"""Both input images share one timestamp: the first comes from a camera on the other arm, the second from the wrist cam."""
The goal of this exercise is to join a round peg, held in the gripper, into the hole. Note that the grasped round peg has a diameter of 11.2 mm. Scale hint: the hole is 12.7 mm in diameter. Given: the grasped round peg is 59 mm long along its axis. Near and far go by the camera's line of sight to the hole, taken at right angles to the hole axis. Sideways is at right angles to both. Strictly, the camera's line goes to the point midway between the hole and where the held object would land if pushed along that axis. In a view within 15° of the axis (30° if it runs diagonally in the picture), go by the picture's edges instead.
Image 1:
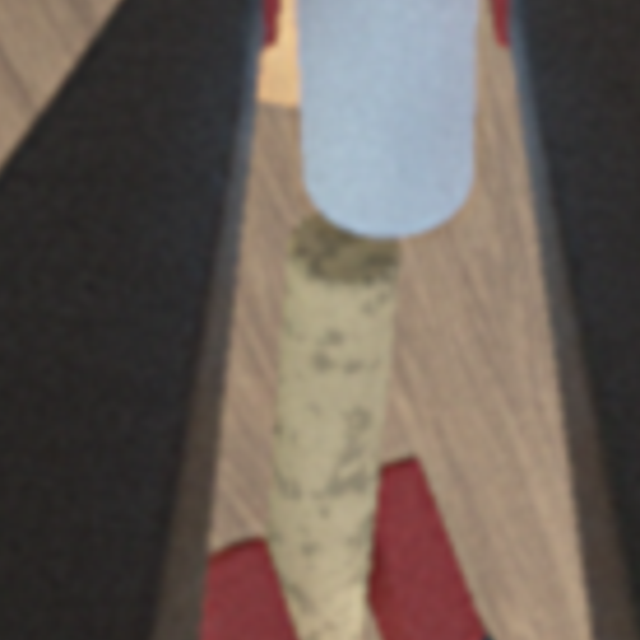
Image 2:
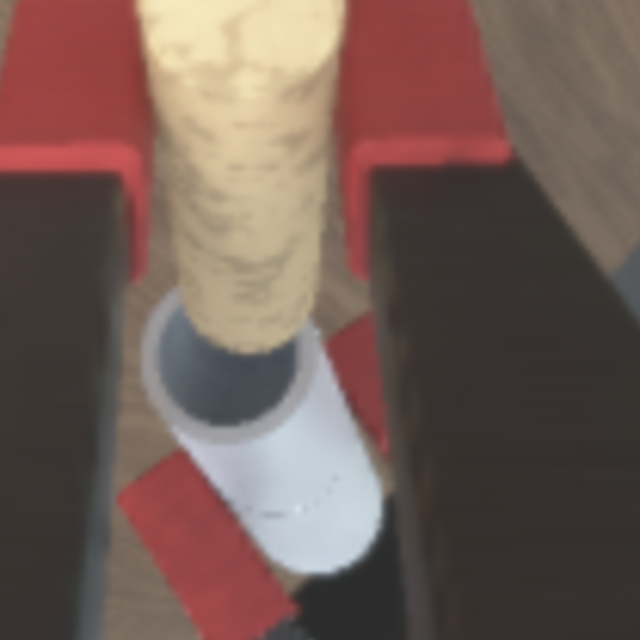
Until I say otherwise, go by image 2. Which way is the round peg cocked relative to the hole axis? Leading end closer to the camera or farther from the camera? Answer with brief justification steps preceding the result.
Leading end at [248, 287]
50 mm back along its center line: [242, 58]
If it were straight, that would be at [122, 29]
The difference has a component of 77.4 px closer to the camera
At about 14.94 px/mm, that's 77.4 / 14.94 = 5.2 mm
Its tail end leans asin(5.2 / 50) = 6° that way, so its leading end points farther from the camera
Answer: Farther

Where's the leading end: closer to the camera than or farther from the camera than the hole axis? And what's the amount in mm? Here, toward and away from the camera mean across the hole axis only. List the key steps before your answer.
Image 2: leading end at [248, 287], hole at [228, 353]
Image 1: leading end at [345, 244], hole at [387, 167]
Let g be the gap along the axis, d the offset away from image 2's camera, and s the offset to the right in image 2
s ≈ 4.2 mm
In image 2 it looks 3.8 mm out along the axis: 0.31 g + 0.95 d - 0.04 s = 3.8
In image 1 it looks 7.0 mm out along the axis: 0.69 g - 0.72 d + 0.09 s = 7.0
Solving: g = 10.4 mm, d = 0.8 mm
Answer: 0.8 mm farther

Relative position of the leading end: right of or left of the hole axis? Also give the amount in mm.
4.2 mm right
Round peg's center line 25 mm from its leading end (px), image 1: [328, 434]
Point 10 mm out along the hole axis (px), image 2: [208, 320]
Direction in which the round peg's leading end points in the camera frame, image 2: [0.03, 0.48, 0.88]
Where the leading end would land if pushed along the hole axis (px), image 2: [265, 323]
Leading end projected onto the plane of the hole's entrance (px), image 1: [342, 165]
